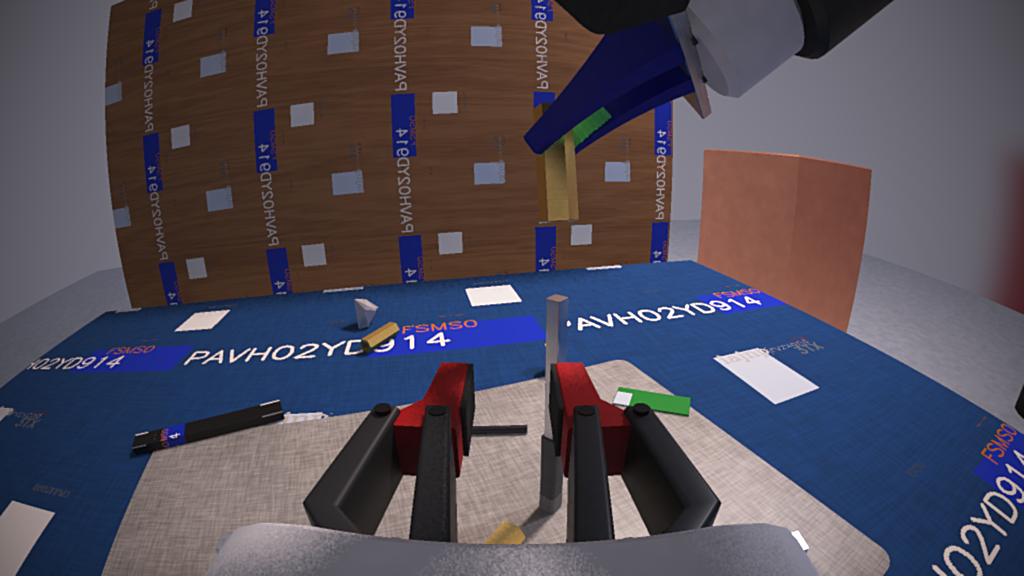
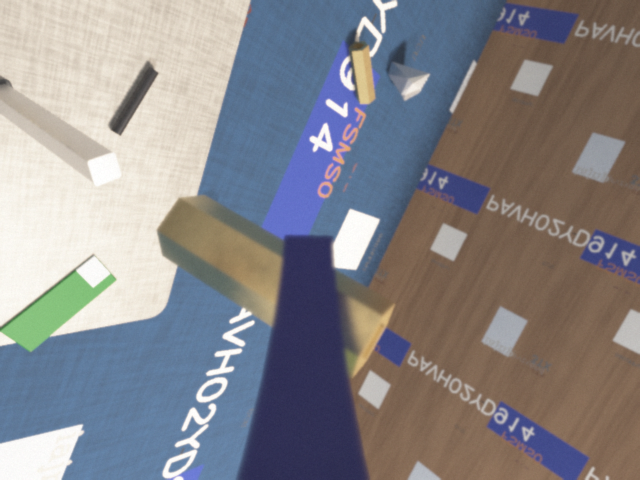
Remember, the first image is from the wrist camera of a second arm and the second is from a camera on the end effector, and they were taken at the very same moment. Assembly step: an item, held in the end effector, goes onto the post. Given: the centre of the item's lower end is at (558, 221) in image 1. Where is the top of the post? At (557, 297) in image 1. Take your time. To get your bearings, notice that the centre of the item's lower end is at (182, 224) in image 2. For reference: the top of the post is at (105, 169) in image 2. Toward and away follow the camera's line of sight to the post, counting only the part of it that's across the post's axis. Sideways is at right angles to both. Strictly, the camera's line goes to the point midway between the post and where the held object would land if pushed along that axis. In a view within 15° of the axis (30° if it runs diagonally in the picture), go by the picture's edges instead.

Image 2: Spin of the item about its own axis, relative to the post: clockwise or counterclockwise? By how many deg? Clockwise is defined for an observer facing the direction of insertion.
Counterclockwise, 34 degrees

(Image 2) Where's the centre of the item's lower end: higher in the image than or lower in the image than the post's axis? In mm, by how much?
Lower, 0.3 mm

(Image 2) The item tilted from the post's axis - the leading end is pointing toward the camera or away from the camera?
Toward

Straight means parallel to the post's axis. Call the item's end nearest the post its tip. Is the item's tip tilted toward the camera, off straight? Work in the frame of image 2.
Yes.

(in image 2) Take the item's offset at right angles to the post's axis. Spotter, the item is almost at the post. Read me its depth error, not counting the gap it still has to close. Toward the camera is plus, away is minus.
-1.5 mm

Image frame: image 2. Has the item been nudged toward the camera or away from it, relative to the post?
Away from it

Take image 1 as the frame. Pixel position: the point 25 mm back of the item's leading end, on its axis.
(555, 155)

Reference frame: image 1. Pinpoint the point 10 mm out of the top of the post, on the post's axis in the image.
(557, 272)

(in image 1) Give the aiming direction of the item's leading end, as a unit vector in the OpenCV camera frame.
[0.05, 1.00, 0.08]

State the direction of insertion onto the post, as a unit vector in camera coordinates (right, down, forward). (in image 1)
[0.02, 0.95, 0.31]

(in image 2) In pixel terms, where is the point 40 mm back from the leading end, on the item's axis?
(354, 328)

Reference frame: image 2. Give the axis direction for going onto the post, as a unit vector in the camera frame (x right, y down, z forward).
[-0.74, -0.42, 0.52]

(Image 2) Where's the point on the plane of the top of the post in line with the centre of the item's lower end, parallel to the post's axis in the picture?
(109, 173)

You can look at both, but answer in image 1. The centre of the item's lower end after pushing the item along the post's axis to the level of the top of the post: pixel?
(558, 296)

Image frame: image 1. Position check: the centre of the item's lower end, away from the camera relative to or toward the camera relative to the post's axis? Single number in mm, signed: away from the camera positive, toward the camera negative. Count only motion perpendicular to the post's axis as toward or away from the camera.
+1.5

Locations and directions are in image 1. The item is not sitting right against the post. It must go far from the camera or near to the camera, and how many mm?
Near to the camera, by 1.5 mm.
